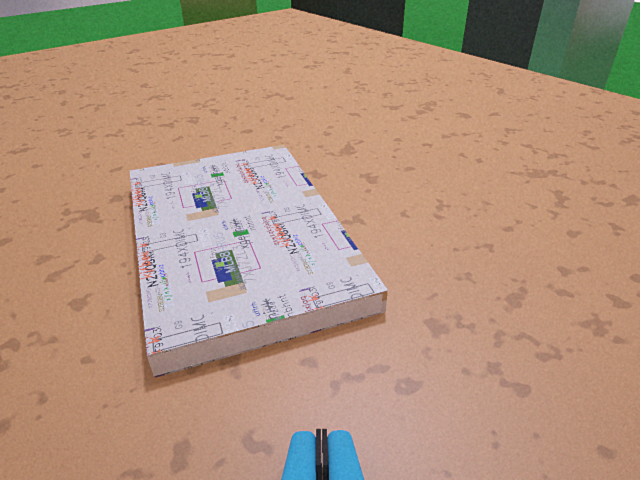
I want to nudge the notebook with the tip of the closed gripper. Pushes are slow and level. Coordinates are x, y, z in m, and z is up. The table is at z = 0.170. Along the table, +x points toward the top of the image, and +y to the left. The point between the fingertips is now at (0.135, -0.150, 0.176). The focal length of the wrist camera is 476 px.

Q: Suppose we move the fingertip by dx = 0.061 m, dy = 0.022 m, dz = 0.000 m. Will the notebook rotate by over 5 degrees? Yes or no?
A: No
